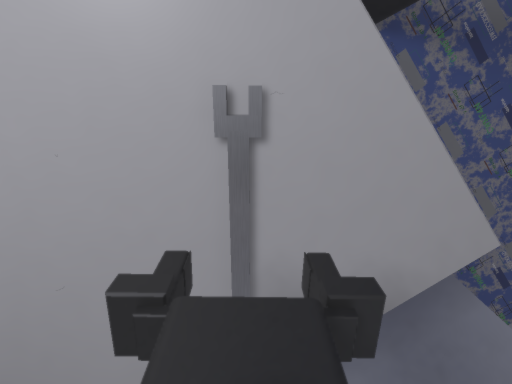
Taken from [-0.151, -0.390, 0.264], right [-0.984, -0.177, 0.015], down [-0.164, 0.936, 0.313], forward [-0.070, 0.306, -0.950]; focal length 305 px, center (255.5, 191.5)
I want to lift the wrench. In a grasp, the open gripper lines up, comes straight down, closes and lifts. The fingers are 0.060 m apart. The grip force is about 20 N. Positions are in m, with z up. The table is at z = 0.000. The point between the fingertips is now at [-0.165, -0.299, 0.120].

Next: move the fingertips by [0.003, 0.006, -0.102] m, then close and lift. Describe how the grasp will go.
The fingers miss it, and close on air.

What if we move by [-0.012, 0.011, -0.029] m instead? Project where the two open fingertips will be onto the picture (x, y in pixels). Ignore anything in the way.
[216, 260] and [309, 262]

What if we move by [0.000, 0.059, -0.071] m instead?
[199, 281] and [272, 282]
